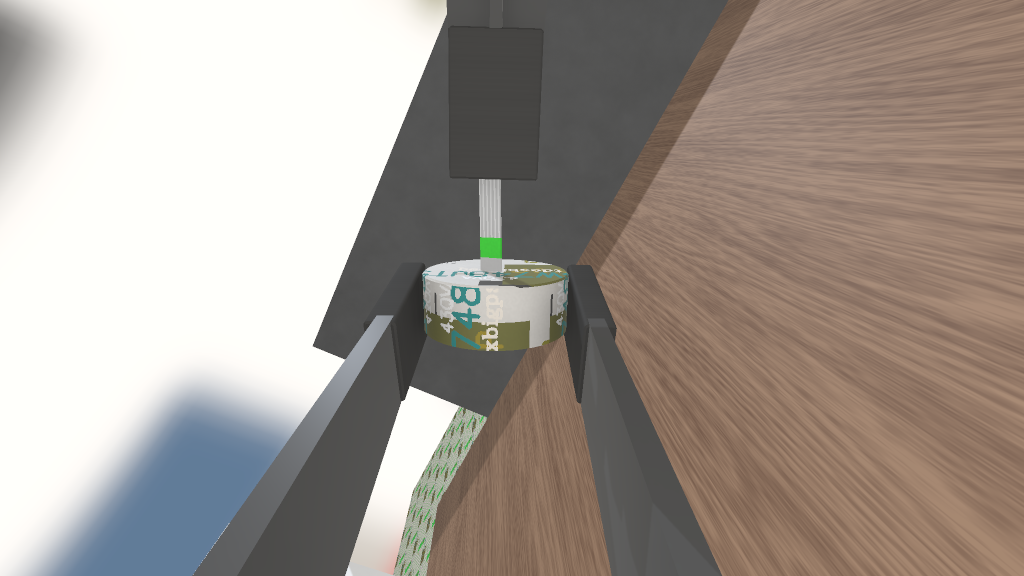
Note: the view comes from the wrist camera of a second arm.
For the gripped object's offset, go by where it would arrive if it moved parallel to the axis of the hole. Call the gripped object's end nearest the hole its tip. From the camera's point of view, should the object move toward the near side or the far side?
Toward the near side.
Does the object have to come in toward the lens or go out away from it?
in
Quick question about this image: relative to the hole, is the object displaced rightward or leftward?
It's displaced rightward.
